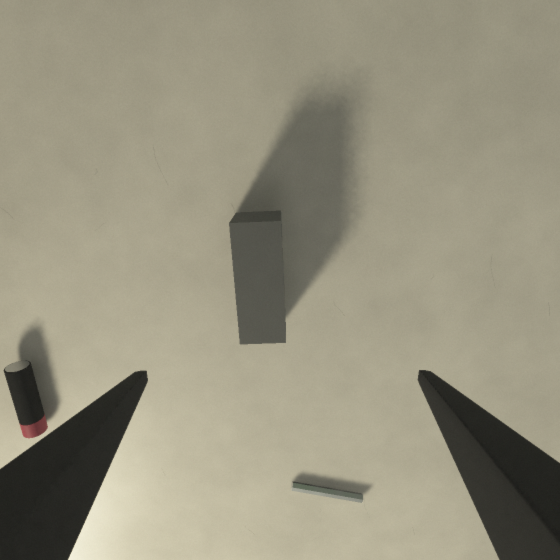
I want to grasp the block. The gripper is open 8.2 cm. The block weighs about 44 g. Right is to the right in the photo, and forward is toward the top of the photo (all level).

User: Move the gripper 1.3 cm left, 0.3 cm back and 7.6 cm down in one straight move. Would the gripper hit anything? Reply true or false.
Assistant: false

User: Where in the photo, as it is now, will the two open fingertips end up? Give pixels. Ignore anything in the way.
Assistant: [172, 291] and [338, 291]

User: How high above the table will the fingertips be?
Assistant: 3.5 cm
